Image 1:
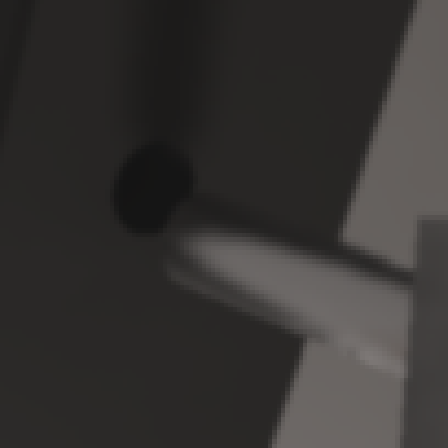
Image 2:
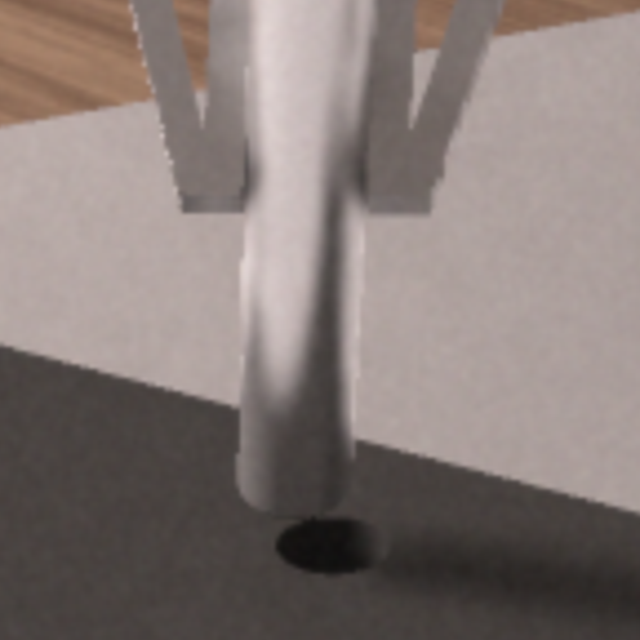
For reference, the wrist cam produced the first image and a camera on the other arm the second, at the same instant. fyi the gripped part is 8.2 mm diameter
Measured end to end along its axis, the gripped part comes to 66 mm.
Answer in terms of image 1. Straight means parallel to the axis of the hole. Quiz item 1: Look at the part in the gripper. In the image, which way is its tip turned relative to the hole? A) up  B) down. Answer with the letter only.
B
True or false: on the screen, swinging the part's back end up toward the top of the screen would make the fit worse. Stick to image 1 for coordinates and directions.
True
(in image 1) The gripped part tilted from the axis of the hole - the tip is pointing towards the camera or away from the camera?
Towards
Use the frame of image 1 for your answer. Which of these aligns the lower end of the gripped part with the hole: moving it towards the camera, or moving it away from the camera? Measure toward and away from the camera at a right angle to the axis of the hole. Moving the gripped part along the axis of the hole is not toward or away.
Towards
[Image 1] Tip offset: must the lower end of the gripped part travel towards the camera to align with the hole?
Yes
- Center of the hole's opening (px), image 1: (154, 189)
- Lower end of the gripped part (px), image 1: (188, 234)
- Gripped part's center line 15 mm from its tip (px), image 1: (320, 286)
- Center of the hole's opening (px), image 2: (332, 545)
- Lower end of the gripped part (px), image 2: (294, 495)
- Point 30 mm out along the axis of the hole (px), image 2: (345, 157)
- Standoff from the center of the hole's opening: 4.2 mm
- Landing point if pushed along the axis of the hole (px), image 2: (292, 545)
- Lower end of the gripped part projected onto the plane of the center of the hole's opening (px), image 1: (160, 218)
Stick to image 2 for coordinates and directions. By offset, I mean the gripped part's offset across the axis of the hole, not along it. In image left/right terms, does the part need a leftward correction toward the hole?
No
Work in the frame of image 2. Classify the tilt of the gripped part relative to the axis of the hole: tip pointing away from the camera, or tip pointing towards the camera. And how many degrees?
8° away
